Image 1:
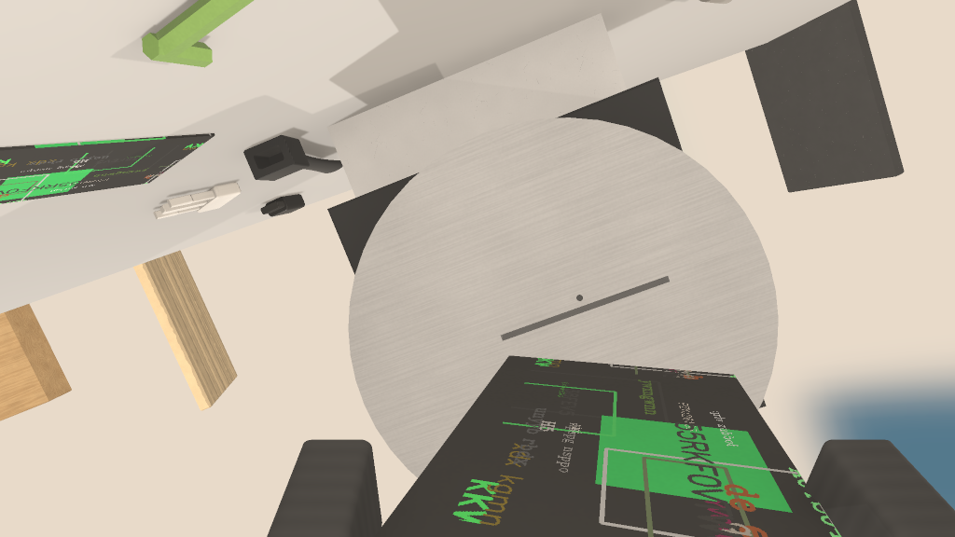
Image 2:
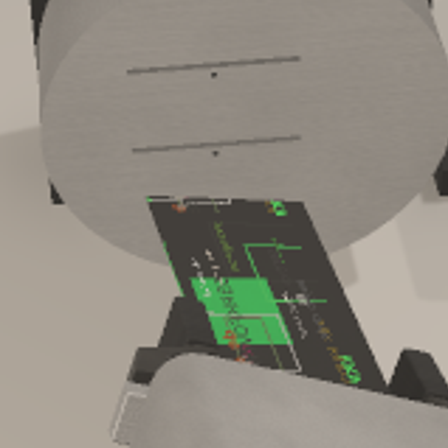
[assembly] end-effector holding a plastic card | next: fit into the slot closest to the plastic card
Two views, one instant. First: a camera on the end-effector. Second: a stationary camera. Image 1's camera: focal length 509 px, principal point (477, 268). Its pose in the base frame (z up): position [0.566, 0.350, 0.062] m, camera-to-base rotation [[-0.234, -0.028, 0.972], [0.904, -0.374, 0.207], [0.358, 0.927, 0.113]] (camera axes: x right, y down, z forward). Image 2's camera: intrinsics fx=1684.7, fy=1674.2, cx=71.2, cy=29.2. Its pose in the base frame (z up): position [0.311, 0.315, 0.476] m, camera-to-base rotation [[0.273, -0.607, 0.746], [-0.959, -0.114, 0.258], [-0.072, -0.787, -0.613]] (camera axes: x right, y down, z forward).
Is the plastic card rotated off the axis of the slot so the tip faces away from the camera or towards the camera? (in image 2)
towards
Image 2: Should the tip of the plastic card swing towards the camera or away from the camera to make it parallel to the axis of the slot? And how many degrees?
7° away
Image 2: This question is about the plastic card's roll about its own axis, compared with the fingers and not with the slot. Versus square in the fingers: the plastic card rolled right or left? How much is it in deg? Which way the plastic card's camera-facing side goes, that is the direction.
0°
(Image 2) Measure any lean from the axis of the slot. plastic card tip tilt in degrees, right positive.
-11
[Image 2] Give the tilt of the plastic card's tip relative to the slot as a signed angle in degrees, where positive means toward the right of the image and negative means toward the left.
-11°
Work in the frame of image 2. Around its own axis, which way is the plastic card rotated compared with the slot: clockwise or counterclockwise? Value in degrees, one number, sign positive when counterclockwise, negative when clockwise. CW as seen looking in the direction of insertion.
-21
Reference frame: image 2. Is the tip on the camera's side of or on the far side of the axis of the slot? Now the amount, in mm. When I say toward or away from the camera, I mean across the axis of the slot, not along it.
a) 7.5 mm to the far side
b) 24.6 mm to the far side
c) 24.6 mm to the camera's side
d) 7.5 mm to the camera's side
d
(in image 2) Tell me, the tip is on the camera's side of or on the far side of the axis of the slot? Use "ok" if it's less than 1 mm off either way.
camera's side
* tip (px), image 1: (615, 365)
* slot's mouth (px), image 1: (583, 308)
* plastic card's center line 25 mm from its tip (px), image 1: (613, 403)
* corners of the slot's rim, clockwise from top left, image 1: (501, 334), (666, 276), (668, 282), (503, 340)
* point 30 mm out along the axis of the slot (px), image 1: (601, 334)
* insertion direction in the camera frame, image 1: [0.06, -0.14, 0.99]
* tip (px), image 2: (225, 199)
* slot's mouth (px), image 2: (215, 144)
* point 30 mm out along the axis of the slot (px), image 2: (225, 207)
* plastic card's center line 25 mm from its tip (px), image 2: (250, 259)
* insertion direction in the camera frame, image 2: [-0.04, -0.61, 0.79]
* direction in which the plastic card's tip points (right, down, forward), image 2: [-0.24, -0.66, 0.72]
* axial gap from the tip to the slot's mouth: 33.9 mm
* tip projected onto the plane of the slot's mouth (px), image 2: (214, 127)
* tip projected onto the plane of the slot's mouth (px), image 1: (592, 330)
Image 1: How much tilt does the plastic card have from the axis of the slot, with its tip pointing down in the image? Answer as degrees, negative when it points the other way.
1
